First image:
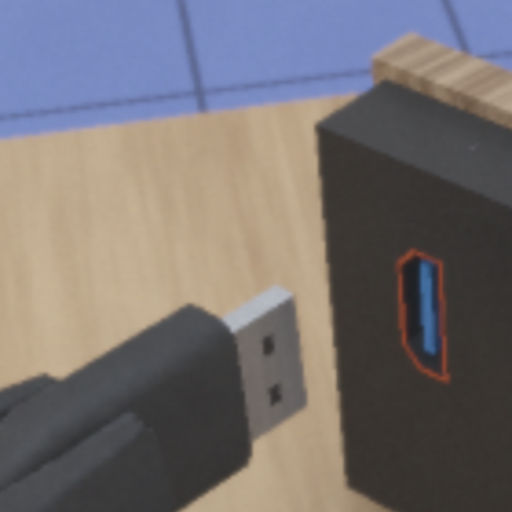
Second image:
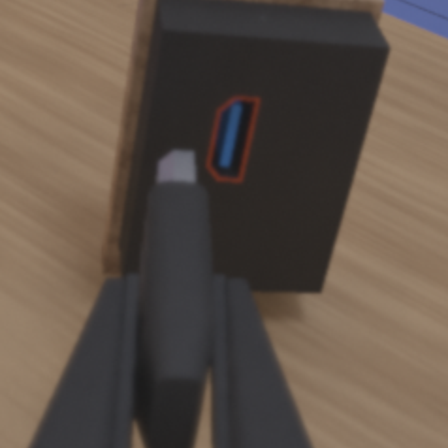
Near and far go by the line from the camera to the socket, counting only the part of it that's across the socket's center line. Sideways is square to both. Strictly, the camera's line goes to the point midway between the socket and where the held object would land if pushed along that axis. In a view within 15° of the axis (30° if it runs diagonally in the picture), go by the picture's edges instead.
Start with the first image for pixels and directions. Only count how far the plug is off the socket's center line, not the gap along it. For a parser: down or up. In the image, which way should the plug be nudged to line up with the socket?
down
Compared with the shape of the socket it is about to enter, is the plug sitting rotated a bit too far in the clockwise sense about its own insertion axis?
No
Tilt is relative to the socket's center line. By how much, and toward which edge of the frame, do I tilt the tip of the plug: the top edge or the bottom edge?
3.2° toward the top edge
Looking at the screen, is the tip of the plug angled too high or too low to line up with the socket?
Too low
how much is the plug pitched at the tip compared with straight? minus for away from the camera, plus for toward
+2.9°
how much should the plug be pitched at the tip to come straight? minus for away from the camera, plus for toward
-2.9°
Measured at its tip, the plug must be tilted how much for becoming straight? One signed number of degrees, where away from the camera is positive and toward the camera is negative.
+2.9°
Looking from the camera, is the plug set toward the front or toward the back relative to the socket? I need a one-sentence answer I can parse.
It is set toward the back.
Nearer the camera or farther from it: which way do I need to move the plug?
Nearer the camera.
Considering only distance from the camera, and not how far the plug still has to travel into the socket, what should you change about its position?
Move it closer to the camera
